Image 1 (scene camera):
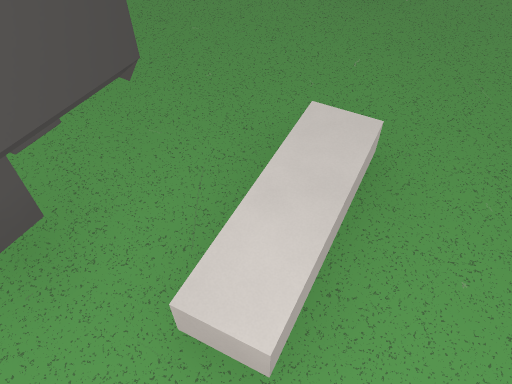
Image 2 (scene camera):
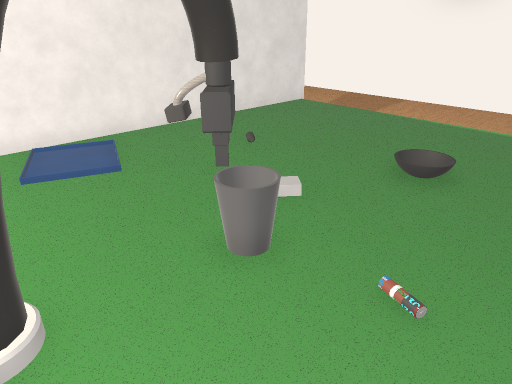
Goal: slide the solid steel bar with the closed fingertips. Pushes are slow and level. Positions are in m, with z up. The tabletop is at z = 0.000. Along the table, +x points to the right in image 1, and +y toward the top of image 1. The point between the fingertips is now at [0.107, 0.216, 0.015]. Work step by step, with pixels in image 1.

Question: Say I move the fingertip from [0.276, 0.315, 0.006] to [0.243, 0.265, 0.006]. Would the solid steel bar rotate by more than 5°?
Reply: Center of mass: [295, 210]
Path: [386, 95] to [340, 156]
Looking along the push, its line passes 0.001 m left of the center of mass.
That leaves almost no lever to turn it.
Answer: No
